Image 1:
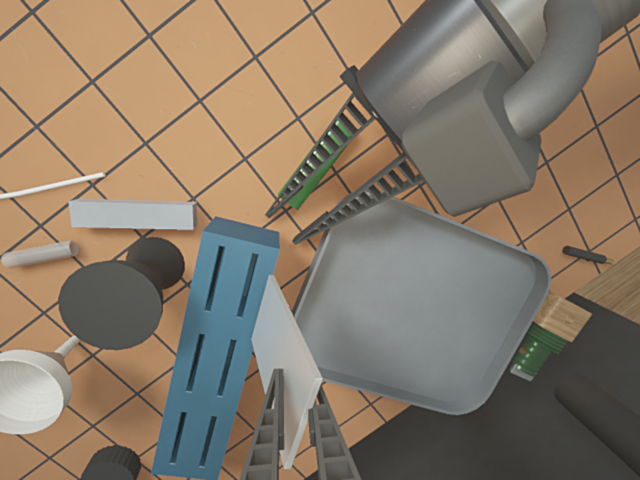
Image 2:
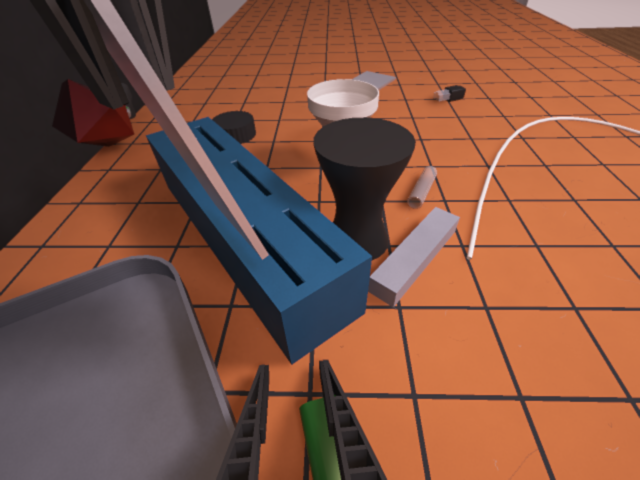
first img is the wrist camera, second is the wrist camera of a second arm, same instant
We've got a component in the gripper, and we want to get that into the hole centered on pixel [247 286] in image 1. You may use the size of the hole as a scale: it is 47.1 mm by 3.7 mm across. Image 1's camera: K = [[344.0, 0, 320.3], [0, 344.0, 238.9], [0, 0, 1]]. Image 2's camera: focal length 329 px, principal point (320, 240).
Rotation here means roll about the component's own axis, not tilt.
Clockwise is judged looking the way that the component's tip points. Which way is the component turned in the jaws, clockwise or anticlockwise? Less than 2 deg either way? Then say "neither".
clockwise

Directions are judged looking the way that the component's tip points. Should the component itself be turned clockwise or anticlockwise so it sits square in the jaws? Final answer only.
anticlockwise

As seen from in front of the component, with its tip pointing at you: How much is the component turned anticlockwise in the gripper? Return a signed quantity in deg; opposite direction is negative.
18

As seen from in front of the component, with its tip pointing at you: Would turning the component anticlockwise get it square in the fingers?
no
